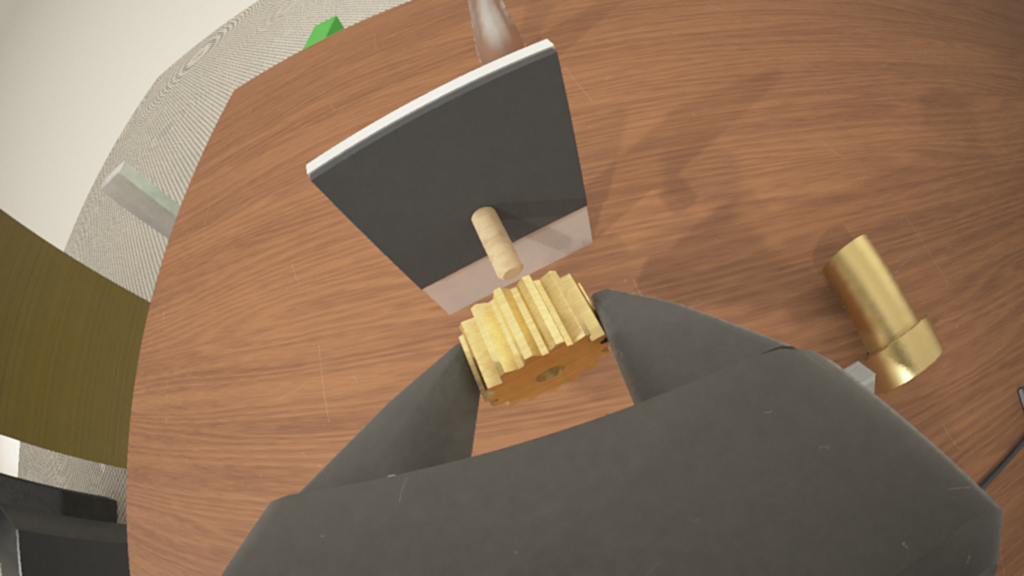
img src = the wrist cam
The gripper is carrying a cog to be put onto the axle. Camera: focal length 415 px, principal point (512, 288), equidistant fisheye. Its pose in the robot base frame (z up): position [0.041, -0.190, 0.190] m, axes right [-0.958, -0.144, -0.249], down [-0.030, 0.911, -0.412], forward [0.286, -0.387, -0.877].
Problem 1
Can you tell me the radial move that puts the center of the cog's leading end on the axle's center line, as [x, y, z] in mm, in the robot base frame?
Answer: [-2.6, -1.6, -0.6]

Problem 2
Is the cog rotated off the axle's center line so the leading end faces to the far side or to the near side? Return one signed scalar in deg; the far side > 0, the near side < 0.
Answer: 1

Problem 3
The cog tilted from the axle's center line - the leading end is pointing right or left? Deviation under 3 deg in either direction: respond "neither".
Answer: neither
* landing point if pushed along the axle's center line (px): (503, 277)

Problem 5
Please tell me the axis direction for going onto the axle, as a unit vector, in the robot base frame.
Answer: [0.52, -0.85, 0.00]
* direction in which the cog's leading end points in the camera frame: [-0.38, -0.78, 0.50]
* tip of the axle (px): (512, 274)
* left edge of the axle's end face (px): (503, 278)
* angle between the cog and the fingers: 47 deg

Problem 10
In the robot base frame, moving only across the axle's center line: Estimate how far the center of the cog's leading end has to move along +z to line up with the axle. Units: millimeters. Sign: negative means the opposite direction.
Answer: -0.6
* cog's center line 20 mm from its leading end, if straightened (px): (546, 367)
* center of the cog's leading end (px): (521, 314)

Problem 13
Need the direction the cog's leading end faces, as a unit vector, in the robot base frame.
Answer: [0.53, -0.85, -0.02]
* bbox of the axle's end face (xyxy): [503, 268, 521, 280]
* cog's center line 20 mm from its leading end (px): (546, 366)
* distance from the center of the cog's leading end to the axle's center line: 3.2 mm
